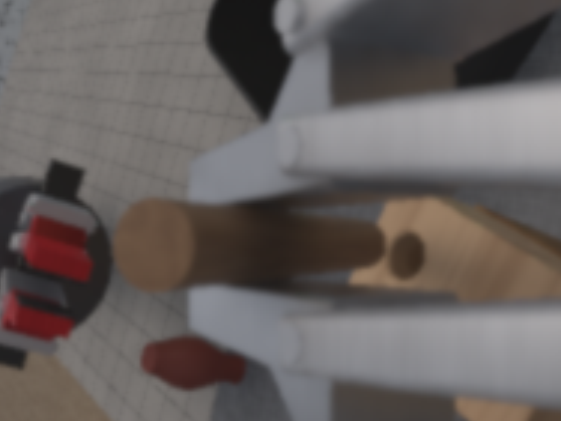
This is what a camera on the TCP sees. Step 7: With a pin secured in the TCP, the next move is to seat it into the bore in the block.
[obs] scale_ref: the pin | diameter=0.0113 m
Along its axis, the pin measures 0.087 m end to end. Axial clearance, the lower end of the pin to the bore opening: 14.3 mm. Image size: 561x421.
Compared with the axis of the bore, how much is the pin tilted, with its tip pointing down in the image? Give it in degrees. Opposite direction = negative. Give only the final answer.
-4
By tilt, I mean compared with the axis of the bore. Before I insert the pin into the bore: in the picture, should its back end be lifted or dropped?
Lifted
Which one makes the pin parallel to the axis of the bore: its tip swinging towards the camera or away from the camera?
Towards
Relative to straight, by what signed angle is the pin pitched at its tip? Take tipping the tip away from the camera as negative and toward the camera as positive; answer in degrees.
-31°
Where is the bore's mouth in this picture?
[404, 256]
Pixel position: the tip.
[363, 244]
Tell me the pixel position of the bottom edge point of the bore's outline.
[398, 279]
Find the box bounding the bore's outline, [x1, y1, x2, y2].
[386, 232, 423, 280]
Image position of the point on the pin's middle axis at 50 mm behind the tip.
[276, 244]
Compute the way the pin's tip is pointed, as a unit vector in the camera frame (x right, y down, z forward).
[0.47, -0.01, 0.88]
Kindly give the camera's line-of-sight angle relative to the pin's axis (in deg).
16°
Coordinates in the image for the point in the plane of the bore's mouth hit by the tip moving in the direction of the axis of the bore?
[404, 256]
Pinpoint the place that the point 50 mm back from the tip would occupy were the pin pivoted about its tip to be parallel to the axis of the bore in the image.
[174, 191]
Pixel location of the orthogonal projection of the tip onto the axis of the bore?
[363, 244]
